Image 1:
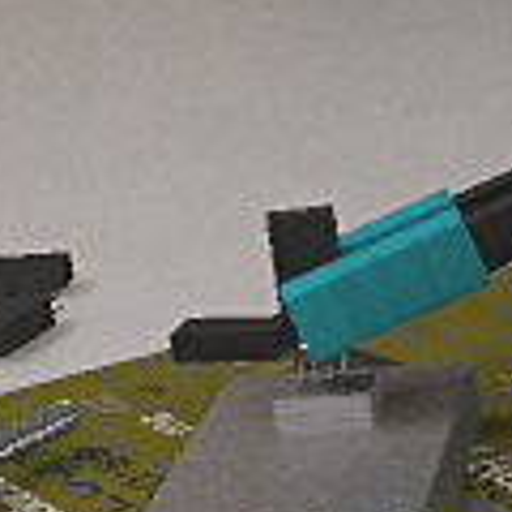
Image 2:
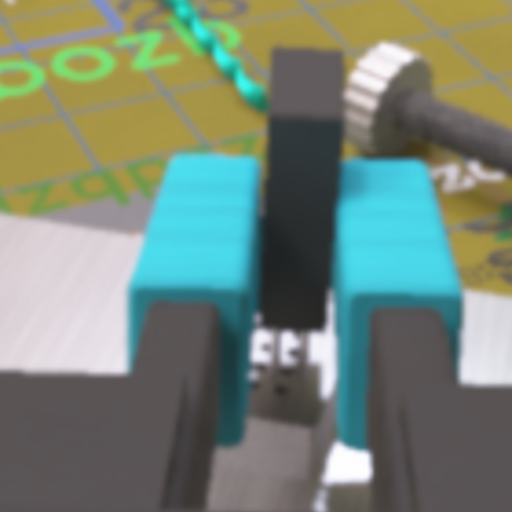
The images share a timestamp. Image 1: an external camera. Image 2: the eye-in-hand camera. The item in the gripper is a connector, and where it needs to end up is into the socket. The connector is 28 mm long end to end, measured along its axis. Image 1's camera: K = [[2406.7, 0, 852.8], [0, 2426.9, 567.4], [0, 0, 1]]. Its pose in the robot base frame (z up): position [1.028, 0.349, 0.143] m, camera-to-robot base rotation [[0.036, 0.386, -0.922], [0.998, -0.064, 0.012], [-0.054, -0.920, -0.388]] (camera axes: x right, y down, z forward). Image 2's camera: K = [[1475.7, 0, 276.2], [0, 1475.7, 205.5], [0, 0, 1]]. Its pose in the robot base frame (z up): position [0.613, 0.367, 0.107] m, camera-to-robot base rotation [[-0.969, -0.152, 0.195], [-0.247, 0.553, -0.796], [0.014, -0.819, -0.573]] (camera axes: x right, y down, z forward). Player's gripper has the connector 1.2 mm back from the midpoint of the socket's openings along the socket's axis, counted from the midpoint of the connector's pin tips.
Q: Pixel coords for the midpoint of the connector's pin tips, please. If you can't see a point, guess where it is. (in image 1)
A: (324, 377)

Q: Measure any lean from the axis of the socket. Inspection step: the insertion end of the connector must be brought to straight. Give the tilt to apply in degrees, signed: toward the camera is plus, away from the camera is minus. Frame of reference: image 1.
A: -2°

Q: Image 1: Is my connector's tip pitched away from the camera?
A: No.

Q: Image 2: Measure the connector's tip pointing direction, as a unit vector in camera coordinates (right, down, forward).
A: [-0.05, 0.82, 0.57]

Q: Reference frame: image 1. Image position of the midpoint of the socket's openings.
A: (325, 386)

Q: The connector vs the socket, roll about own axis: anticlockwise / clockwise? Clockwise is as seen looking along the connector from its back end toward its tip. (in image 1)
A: Anticlockwise

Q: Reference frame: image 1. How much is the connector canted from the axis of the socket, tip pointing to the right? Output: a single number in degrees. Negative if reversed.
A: 0

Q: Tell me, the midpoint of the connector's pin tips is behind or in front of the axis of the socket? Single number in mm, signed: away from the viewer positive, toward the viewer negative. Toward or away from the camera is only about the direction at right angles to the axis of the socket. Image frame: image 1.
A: +1.1

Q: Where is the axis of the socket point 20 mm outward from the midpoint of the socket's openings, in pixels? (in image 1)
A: (308, 270)

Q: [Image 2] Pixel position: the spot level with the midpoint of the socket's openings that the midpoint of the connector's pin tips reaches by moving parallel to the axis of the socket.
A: (289, 359)

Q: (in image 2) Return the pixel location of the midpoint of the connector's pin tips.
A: (289, 348)

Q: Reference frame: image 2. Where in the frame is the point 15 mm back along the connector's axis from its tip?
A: (298, 215)

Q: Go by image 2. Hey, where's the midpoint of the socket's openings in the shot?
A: (277, 359)

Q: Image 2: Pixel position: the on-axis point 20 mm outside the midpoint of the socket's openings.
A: (280, 178)

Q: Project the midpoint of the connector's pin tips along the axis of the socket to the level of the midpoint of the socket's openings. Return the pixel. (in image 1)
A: (325, 384)

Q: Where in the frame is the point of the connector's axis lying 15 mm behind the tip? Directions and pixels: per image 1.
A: (311, 290)

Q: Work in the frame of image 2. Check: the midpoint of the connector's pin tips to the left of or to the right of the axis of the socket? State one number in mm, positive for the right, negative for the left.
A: +1.1
